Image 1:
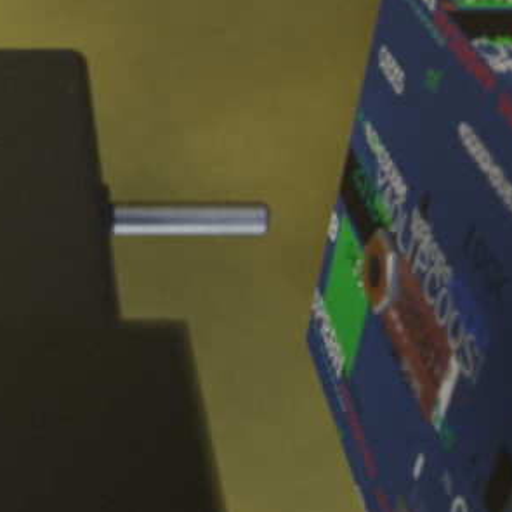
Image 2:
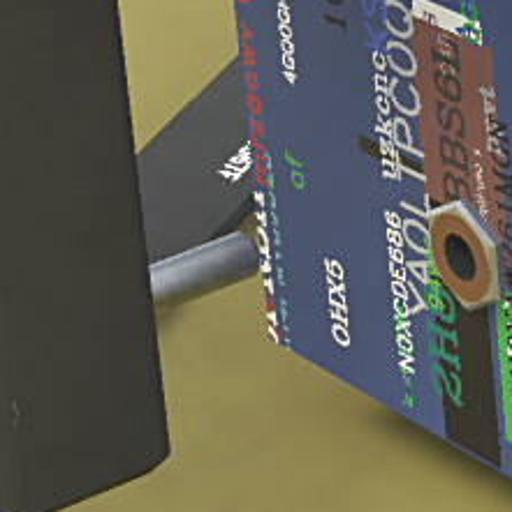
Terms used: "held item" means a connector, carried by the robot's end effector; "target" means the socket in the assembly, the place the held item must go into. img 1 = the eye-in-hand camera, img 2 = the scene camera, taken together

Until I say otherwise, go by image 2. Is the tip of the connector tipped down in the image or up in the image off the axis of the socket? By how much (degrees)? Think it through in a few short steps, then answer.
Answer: Tip at (251, 251)
10 mm back along its center line: (153, 290)
If it were straight, that would be at (153, 290)
The difference has a component of 0.1 px up in the image
At about 12.07 px/mm, that's 0.1 / 12.07 = 0.0 mm
Its rear end leans asin(0.0 / 10) = 0° that way
Final answer: 0 degrees
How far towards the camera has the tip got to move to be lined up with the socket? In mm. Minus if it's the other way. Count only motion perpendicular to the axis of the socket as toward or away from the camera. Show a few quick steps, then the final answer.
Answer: Image 2: tip at (251, 251), socket at (460, 257)
Image 1: tip at (267, 218), socket at (374, 271)
Let g be the gap along the axis, d the offset away from image 2's camera, and s the offset downward in image 2
s ≈ -6.9 mm
In image 2 it looks 16.0 mm out along the axis: 0.85 g + 0.53 d + 0.01 s = 16.0
In image 1 it looks -5.9 mm across the axis (down is positive): -0.99 d - 0.11 s = -5.9
Solving: g = 14.7 mm, d = 6.7 mm
Final answer: +6.7
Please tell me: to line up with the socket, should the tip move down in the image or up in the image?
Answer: down
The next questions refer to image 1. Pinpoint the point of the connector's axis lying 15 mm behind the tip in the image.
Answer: (134, 218)
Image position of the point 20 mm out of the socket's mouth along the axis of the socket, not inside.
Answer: (207, 270)
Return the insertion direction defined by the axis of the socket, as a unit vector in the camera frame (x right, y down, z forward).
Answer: [1.00, 0.00, -0.01]
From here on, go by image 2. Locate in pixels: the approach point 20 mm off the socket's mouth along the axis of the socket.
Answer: (267, 335)
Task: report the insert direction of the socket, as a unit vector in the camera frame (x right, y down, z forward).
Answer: [0.86, -0.27, 0.44]
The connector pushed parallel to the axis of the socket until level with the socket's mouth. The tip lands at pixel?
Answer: (390, 197)
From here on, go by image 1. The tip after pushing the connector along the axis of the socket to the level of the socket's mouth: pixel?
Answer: (397, 218)
